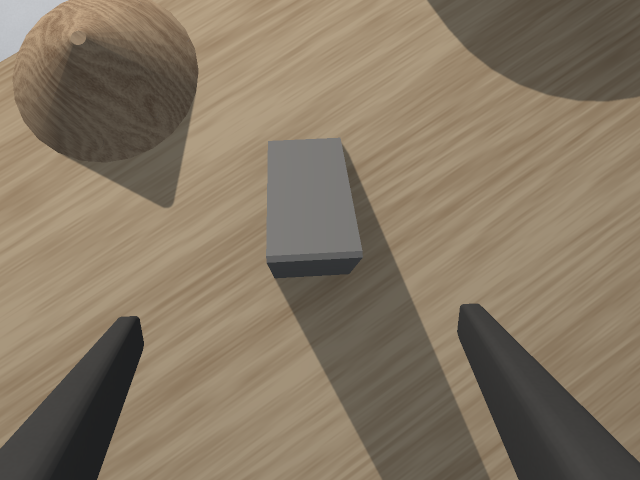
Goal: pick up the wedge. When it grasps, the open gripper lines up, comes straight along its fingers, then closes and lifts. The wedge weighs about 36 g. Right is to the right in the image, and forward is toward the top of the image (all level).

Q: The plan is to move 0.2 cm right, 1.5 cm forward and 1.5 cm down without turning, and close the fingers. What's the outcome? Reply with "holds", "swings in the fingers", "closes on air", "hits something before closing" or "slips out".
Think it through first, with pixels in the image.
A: Open fingertips: (167, 278) and (447, 269)
Their height above the table: 5.1 cm
Way in: clear.
Between the pads: nothing. They close 0.5 cm short of it.
Answer: closes on air
